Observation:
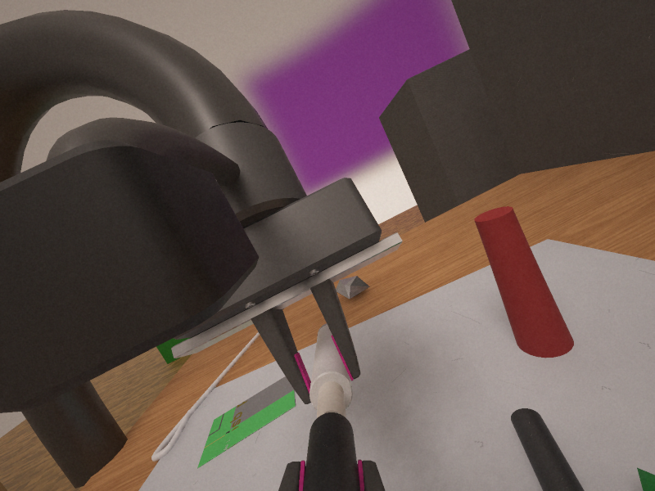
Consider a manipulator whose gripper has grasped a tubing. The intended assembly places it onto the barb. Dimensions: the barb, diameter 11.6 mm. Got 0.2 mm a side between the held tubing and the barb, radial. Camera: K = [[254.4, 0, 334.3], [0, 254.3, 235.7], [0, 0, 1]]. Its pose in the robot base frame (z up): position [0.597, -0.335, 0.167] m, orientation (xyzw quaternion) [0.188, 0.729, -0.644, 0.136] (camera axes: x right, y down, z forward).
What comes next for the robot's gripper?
It's lined up and straight, so guide it straight on.
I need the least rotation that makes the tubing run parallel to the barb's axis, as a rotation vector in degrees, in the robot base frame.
[0, 0, 0]
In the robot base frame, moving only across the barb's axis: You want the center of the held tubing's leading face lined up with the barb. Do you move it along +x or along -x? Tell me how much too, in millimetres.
-x, 0.1 mm
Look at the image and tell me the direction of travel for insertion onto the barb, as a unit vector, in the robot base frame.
[0.00, -0.99, -0.17]
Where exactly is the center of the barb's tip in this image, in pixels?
(331, 422)
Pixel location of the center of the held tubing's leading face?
(331, 434)
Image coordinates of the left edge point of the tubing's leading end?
(309, 435)
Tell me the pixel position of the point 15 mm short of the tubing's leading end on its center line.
(331, 471)
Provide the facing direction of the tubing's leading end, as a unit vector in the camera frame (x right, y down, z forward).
[-0.01, 0.06, 1.00]
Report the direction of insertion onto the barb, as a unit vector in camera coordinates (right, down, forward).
[-0.02, 0.05, 1.00]
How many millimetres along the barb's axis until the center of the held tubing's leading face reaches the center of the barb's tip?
6.1 mm
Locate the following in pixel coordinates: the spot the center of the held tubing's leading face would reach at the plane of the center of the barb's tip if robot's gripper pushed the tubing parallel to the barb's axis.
(331, 422)
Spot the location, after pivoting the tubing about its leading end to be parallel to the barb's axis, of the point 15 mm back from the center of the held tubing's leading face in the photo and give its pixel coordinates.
(331, 471)
